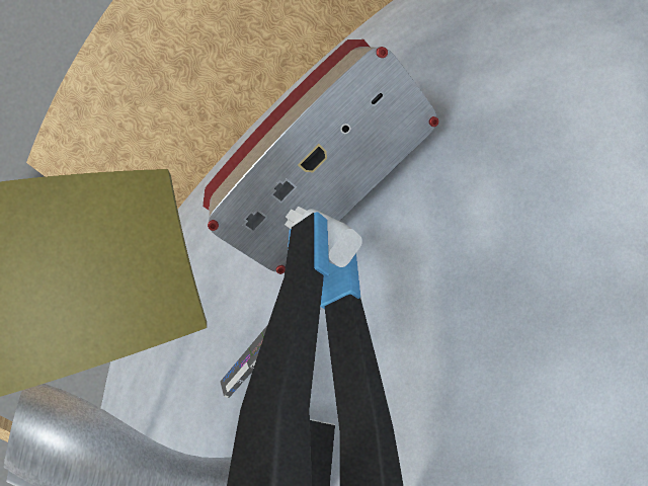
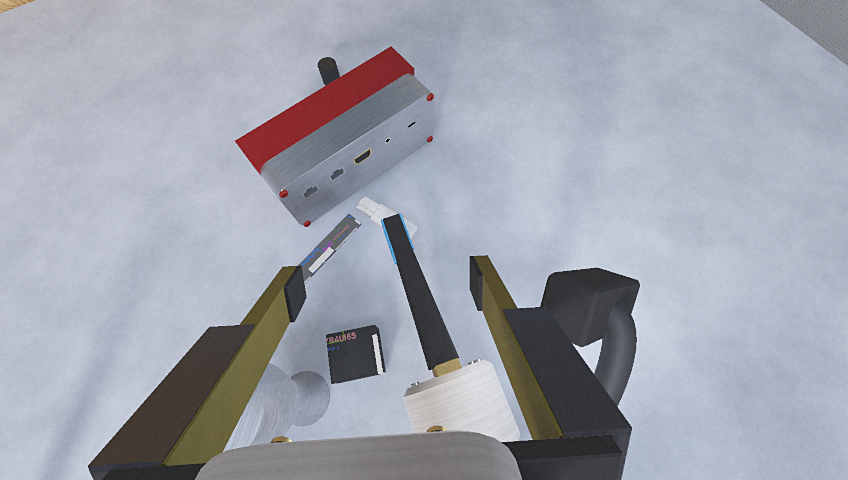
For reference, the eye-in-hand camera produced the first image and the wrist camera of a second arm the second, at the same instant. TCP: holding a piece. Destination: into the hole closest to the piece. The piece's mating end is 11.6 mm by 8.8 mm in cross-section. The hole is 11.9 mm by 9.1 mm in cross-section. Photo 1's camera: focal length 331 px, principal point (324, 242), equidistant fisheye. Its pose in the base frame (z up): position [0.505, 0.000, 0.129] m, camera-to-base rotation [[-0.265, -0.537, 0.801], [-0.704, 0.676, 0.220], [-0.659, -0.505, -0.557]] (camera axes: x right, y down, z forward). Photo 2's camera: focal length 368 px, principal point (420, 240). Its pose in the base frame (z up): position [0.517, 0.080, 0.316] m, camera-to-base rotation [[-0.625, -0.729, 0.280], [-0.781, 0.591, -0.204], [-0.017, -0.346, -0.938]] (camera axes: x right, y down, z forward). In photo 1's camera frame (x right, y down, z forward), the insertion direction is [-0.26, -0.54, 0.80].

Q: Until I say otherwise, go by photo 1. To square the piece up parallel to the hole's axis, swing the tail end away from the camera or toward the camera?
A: Away
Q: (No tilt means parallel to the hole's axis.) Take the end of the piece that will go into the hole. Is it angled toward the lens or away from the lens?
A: Away from the lens
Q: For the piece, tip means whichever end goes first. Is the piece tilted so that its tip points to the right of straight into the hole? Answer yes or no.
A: no
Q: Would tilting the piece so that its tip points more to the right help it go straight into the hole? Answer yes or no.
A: yes
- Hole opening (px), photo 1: (283, 191)
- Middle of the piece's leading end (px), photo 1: (295, 218)
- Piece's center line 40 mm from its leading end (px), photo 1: (334, 241)
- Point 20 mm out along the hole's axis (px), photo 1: (289, 205)
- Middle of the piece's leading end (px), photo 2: (361, 203)
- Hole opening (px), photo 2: (337, 174)
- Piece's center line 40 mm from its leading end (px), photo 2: (402, 228)
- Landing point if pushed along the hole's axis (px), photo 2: (337, 174)
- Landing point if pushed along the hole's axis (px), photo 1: (284, 192)
